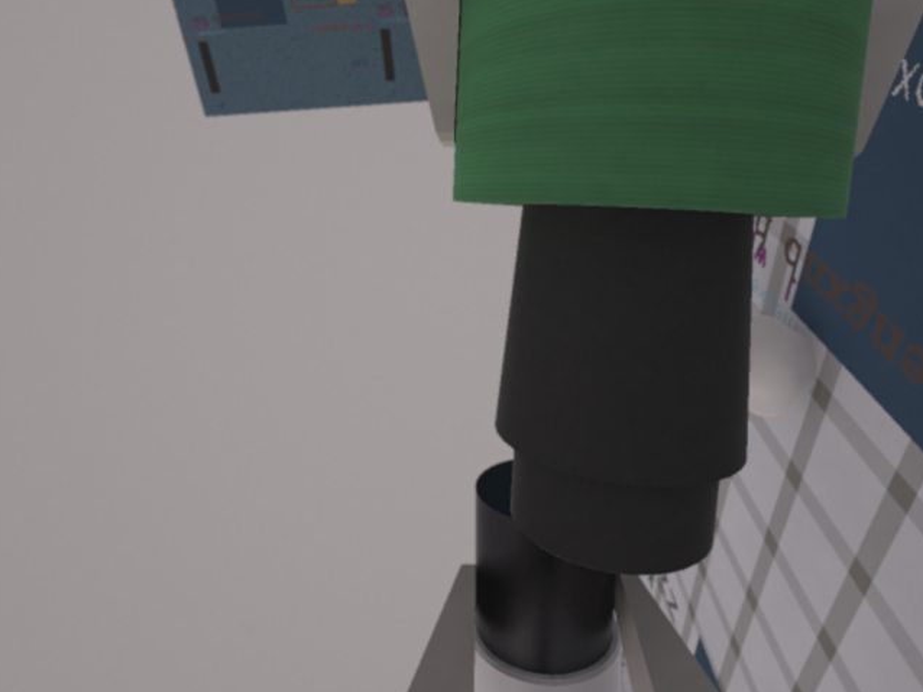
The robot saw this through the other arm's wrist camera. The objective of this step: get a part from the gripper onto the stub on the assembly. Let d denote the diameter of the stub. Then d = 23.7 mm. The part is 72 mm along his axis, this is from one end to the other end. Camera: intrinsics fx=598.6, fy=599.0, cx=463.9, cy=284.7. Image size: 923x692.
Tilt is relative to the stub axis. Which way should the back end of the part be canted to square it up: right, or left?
It should be canted left.
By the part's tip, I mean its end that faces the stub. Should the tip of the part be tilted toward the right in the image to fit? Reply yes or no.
yes
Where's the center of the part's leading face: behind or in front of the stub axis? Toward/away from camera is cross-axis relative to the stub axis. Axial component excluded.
In front
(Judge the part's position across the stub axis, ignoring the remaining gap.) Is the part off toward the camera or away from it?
toward
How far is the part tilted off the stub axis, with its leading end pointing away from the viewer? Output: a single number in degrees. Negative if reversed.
-1
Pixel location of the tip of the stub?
(545, 486)
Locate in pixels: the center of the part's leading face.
(607, 517)
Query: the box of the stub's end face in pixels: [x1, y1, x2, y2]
[475, 457, 618, 524]
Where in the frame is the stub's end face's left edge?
(476, 480)
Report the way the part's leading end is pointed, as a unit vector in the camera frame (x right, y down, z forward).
[-0.05, 0.99, 0.12]
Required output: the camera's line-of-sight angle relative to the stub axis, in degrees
64
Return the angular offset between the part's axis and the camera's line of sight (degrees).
63
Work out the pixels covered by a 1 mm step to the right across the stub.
6.0
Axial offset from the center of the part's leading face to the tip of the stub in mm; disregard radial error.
1.7 mm
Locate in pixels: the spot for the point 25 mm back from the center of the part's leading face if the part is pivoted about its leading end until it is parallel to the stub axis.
(613, 350)
